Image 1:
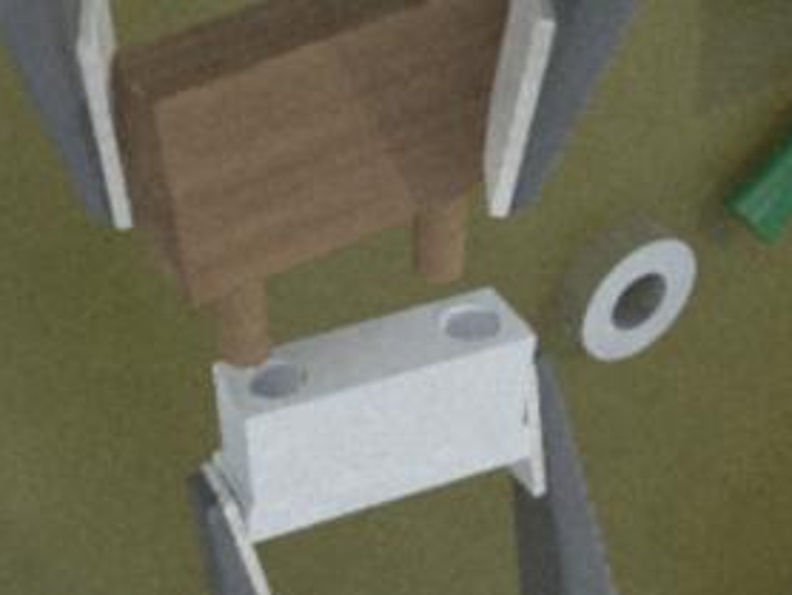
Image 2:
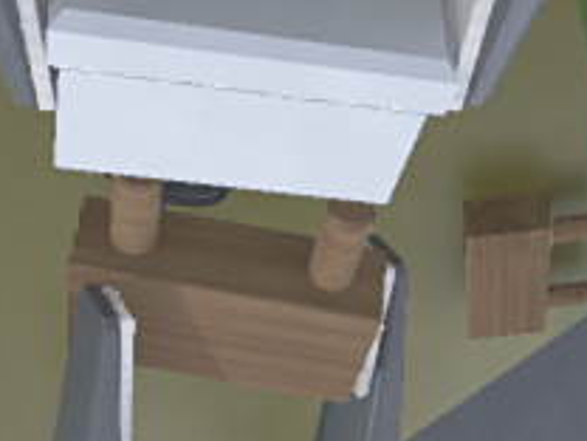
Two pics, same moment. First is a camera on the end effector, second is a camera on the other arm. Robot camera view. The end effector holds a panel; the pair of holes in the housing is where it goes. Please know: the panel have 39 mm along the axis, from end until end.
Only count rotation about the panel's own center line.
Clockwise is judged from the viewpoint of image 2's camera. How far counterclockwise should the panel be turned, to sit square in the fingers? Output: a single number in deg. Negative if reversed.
28.2
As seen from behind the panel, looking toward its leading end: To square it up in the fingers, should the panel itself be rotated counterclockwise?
no
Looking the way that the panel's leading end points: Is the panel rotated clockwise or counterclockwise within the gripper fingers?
counterclockwise
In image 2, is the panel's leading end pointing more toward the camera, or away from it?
toward
